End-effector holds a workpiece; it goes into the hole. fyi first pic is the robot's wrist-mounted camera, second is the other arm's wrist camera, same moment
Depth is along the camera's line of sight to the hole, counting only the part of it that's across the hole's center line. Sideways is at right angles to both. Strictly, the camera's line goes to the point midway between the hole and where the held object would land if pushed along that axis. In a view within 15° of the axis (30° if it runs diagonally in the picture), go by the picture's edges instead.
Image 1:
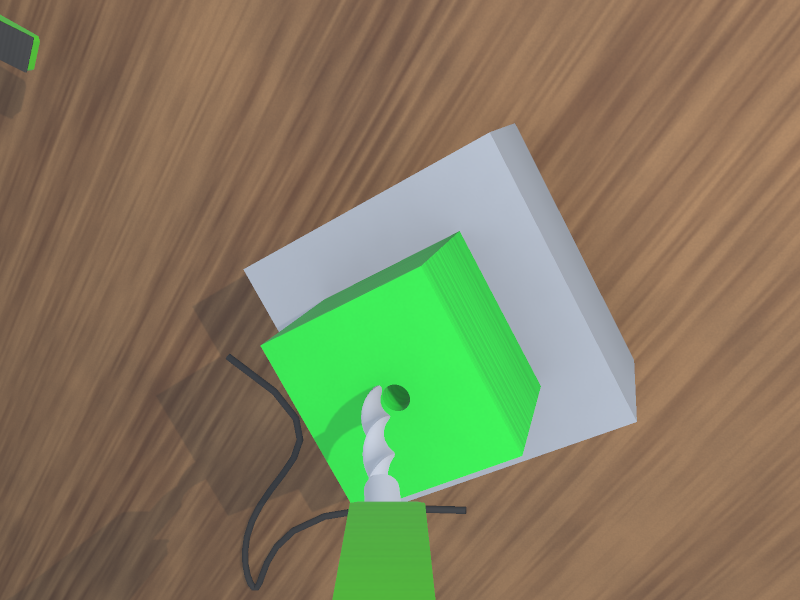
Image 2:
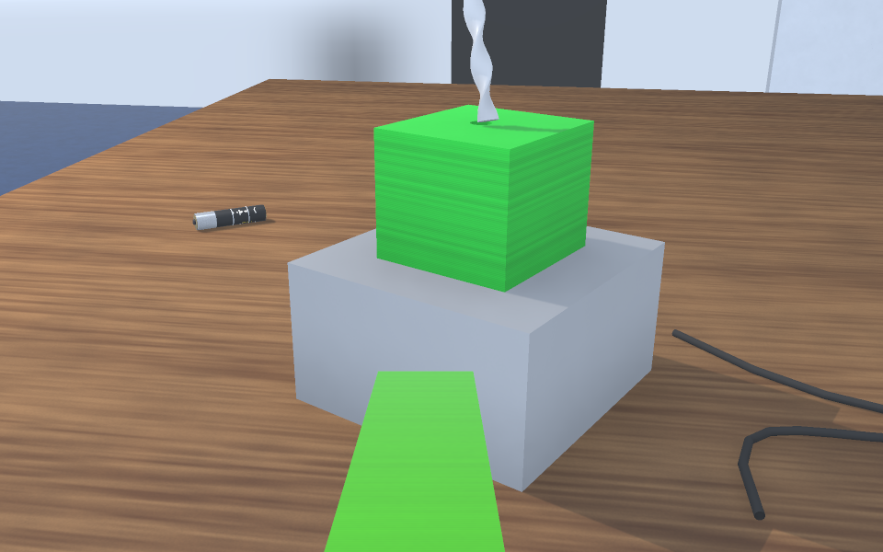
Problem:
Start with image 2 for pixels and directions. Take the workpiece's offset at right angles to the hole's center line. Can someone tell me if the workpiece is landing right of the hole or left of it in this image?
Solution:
It's landing right of it.
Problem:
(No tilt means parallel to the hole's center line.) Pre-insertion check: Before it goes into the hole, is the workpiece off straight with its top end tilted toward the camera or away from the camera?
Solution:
Its top end is tilted 19° away from the camera.
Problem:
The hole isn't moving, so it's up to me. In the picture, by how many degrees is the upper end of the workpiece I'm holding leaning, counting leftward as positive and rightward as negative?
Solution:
9°
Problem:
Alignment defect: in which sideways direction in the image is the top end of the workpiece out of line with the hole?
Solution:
Left
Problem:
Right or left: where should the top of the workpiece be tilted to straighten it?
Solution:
right
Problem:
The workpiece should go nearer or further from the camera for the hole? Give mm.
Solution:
Further, 5 mm.
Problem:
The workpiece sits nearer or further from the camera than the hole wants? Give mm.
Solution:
Nearer, 5 mm.
